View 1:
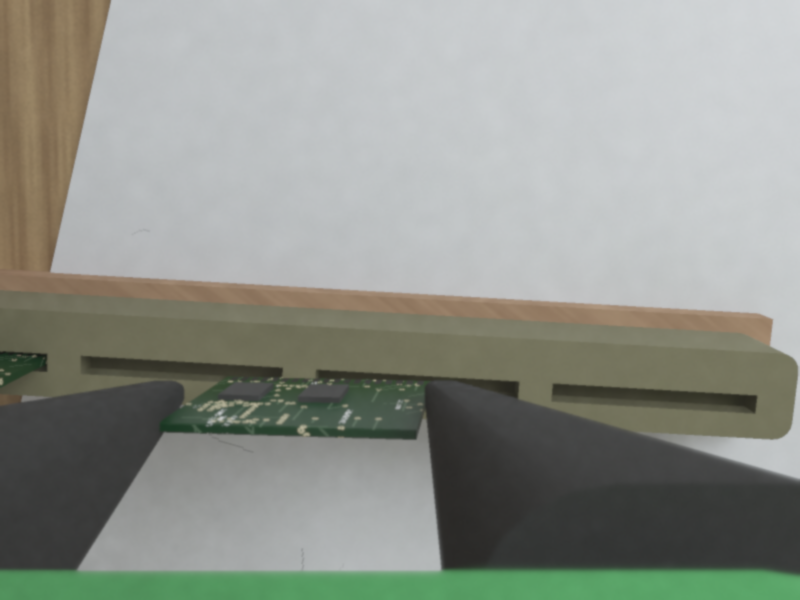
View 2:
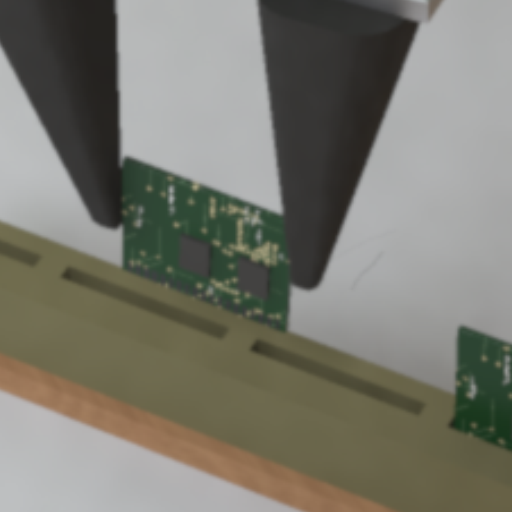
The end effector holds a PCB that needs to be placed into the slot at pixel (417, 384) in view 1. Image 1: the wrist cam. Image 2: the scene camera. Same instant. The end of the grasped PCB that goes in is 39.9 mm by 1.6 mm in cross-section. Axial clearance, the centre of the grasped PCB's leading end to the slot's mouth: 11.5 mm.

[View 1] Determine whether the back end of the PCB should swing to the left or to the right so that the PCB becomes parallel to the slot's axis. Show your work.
Leading end at [328, 382]
30 mm back along its center line: [294, 420]
If it were straight, that would be at [310, 427]
The difference has a component of 15.5 px to the left
At about 6.25 px/mm, that's 15.5 / 6.25 = 2.5 mm
Its back end leans asin(2.5 / 30) = 5° that way, so its leading end points to the right
So: Right

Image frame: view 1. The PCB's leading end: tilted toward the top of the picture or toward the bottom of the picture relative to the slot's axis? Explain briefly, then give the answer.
Leading end at [328, 382]
30 mm back along its center line: [294, 420]
If it were straight, that would be at [310, 427]
The difference has a component of 6.6 px toward the top of the picture
At about 6.08 px/mm, that's 6.6 / 6.08 = 1.1 mm
Its back end leans asin(1.1 / 30) = 2° that way, so its leading end points toward the bottom of the picture
So: Down

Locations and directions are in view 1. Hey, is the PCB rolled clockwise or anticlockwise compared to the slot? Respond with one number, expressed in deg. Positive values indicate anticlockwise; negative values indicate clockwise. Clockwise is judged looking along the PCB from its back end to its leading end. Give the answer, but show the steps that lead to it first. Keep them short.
Across its leading end, its midline runs from [228, 380] to [430, 384]
Matched to the slot, that would run from [228, 374] to [430, 390]
So it's rolled about 3° anticlockwise
So: 3

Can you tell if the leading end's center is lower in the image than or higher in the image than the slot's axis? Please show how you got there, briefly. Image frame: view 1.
Leading end at [328, 382], slot at [417, 384]
Gap along the axis ≈ 11.5 mm
Pushed straight in, it lands at [333, 369]
Its miss has a component of 15.0 px toward the top of the picture
Scale that way ≈ 4.71 px/mm
Offset = 15.0 / 4.71 = 3.2 mm
So: Higher
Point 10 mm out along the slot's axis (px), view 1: [417, 397]
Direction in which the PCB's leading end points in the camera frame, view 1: [0.10, -0.10, 0.99]
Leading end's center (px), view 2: [205, 299]
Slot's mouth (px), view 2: [144, 302]
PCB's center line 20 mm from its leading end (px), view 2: [206, 240]
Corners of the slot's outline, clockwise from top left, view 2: [68, 266], [230, 328], [221, 339], [59, 277]
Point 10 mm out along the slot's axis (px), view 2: [142, 271]
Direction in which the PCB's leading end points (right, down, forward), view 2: [-0.06, 0.63, 0.77]
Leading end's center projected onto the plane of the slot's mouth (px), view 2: [207, 334]

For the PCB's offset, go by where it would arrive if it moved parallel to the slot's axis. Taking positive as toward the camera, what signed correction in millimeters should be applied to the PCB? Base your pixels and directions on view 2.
-11.3 mm
